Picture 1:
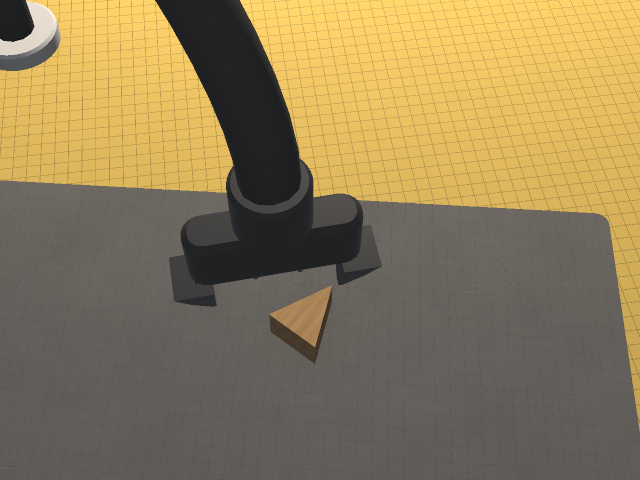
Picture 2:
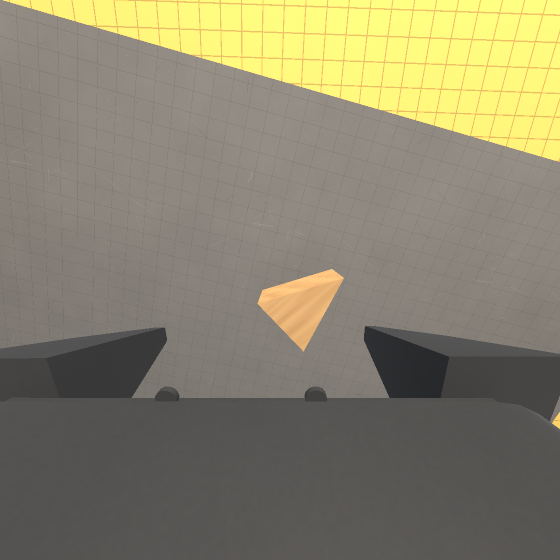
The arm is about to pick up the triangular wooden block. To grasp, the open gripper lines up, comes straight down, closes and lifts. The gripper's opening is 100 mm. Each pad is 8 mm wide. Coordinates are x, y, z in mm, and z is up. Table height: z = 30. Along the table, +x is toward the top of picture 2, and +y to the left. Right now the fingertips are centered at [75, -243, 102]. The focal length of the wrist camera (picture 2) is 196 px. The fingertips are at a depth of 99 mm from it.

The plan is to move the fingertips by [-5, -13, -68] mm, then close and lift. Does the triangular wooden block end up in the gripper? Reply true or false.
true
